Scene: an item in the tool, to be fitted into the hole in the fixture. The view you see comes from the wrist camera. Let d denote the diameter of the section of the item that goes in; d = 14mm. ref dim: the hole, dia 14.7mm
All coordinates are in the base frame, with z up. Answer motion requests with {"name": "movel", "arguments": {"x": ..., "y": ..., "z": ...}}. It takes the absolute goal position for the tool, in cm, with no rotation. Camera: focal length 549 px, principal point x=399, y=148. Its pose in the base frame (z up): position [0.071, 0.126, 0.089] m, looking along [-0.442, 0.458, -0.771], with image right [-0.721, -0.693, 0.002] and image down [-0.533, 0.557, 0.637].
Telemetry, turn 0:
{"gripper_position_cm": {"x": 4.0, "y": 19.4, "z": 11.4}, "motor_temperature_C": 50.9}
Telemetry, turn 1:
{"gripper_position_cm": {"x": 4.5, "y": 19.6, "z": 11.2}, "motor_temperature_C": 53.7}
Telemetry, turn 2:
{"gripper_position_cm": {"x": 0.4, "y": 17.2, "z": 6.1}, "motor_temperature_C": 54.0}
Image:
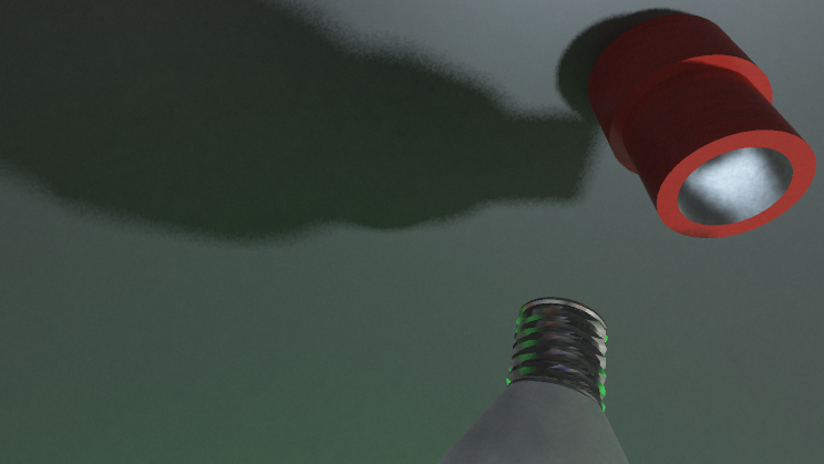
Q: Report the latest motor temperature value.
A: 54.0 C
